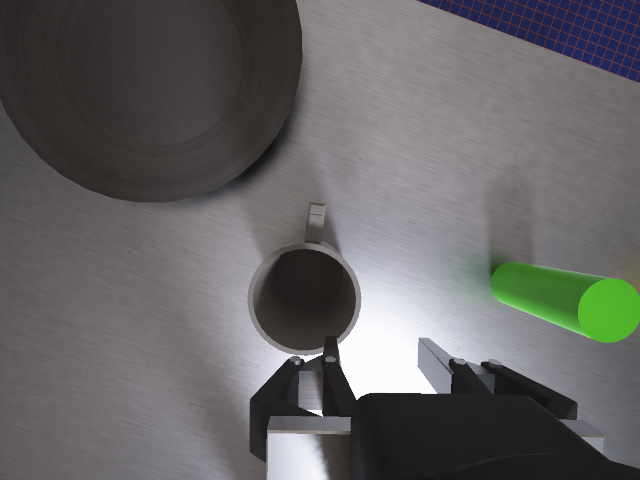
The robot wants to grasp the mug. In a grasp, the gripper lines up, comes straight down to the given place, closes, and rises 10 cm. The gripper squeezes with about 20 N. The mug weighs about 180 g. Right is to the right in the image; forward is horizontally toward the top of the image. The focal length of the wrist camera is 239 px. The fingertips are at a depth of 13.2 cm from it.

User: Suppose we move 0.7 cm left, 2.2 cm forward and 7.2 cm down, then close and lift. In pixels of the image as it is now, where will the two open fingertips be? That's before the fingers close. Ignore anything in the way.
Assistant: (321, 282) and (374, 283)

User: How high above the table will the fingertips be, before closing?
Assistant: 3.0 cm

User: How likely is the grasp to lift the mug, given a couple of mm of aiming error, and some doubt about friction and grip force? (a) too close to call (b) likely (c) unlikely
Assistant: b

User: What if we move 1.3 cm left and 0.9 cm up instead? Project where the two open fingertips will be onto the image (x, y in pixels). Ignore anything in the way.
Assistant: (313, 360) and (401, 361)

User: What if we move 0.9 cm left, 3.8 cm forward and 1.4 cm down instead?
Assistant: (319, 277) and (393, 279)

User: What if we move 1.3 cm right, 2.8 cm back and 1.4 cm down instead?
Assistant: (355, 383) and (428, 384)

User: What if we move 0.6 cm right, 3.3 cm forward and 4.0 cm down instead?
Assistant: (340, 276) and (404, 277)

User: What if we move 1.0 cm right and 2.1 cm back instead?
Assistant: (354, 388) and (434, 389)

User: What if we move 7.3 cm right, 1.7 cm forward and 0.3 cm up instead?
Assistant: (471, 322) and (554, 323)

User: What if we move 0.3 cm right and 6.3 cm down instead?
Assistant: (333, 311) and (388, 312)
